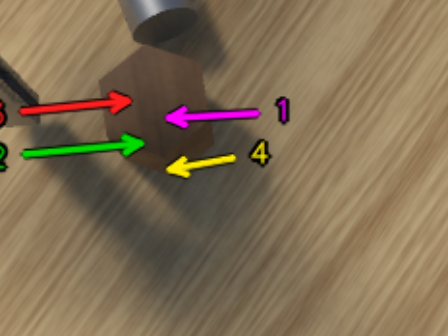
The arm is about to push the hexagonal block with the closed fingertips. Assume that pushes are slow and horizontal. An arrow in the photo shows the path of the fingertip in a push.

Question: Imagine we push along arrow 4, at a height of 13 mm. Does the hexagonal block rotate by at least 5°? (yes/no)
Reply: yes
